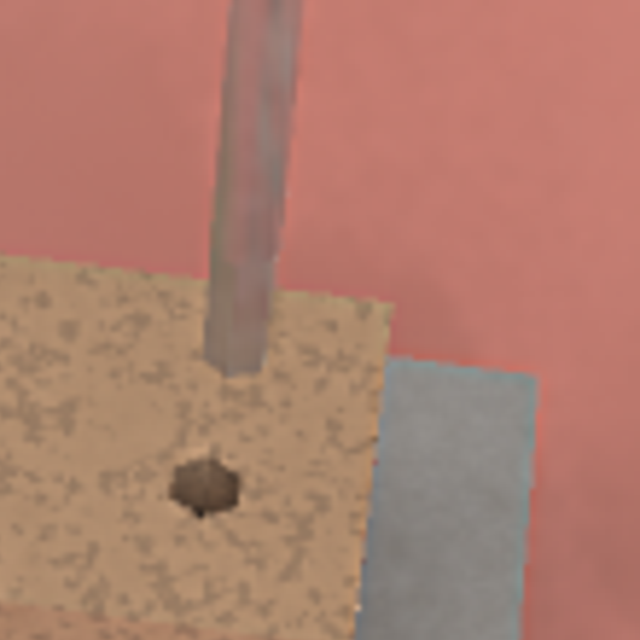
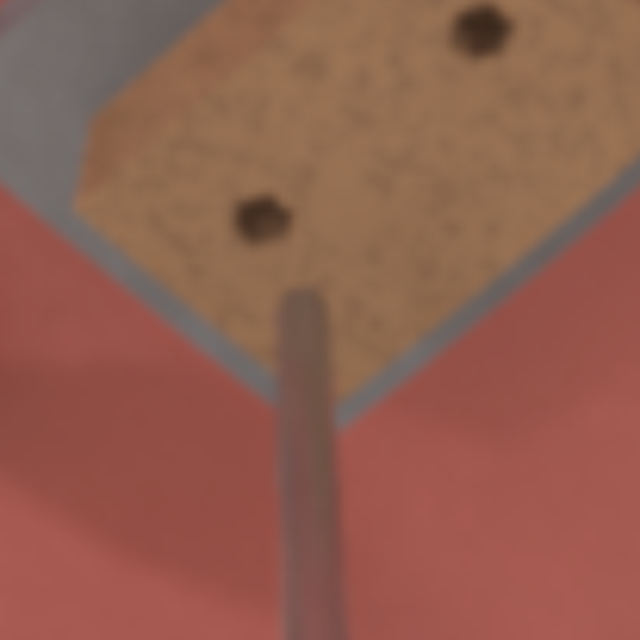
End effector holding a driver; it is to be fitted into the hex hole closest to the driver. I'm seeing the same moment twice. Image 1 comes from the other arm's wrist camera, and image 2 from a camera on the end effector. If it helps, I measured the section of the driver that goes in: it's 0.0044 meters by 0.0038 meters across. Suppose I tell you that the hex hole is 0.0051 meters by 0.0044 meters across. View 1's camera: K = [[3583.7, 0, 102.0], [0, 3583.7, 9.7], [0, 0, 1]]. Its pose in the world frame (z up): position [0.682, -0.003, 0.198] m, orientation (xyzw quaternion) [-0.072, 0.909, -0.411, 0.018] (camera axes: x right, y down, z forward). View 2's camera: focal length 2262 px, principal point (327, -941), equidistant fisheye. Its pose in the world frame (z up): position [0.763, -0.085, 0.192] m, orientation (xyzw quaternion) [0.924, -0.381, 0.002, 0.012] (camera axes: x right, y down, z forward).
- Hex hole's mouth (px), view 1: (205, 481)
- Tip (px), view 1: (235, 357)
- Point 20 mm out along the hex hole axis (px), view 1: (220, 257)
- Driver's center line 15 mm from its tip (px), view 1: (251, 180)
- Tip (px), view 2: (302, 305)
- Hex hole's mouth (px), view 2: (263, 223)
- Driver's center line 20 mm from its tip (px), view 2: (308, 453)
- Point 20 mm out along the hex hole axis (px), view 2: (259, 354)
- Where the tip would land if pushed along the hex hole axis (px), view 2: (301, 268)
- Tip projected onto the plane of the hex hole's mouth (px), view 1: (230, 420)

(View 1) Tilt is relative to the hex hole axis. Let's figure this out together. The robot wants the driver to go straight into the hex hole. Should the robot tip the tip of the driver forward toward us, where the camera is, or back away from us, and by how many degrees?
Back away from us, 2 degrees.

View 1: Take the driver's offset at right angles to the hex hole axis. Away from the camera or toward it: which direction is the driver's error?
Away from the camera.

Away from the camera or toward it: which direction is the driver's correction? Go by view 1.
Toward the camera.

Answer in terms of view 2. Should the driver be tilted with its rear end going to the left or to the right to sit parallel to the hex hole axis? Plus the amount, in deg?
1° left

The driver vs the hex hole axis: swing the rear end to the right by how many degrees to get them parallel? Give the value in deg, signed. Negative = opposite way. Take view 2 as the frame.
-1
